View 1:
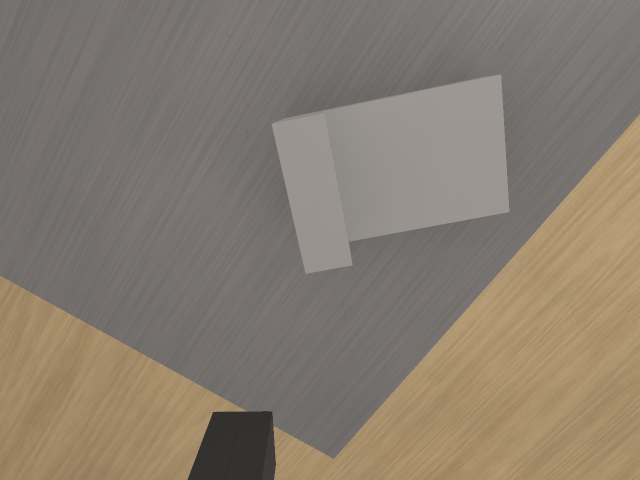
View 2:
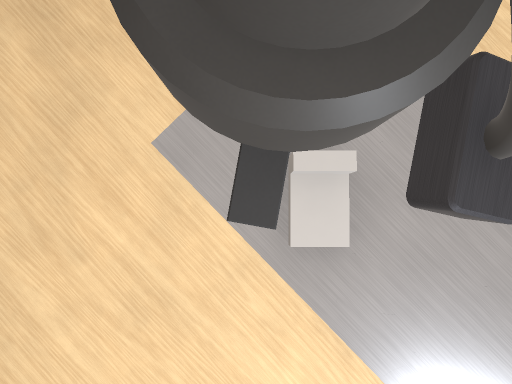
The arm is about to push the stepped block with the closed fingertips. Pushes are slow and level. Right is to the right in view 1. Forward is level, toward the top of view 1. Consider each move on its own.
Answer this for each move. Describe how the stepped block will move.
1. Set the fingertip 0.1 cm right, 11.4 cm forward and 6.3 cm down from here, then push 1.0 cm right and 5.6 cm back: It slides, and turns counterclockwise by about 15° (seen from above).
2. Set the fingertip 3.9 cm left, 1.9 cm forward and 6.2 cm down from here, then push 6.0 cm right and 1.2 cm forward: It slides, and turns counterclockwise by about 5° (seen from above).
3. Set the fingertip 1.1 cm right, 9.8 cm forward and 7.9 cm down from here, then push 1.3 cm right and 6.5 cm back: It slides, and turns counterclockwise by about 40° (seen from above).
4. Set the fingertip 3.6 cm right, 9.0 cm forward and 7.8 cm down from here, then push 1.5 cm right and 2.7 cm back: It slides, and turns clockwise by about 20° (seen from above).
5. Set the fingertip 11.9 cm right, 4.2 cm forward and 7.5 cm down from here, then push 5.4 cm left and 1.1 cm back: It slides, and turns clockwise by about 15° (seen from above).
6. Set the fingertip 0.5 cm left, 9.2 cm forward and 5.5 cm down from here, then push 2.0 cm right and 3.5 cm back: It slides, and turns counterclockwise by about 15° (seen from above).
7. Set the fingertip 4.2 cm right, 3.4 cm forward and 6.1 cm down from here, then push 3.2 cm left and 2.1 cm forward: It slides, and turns clockwise by about 15° (seen from above).
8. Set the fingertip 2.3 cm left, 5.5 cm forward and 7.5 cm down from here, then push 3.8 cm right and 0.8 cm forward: It slides, and turns clockwise by about 15° (seen from above).
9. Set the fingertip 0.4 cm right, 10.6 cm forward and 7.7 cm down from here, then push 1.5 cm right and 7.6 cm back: It slides, and turns counterclockwise by about 45° (seen from above).
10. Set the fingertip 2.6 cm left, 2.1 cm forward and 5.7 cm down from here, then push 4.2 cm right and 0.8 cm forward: It slides, and turns counterclockwise by about 5° (seen from above).
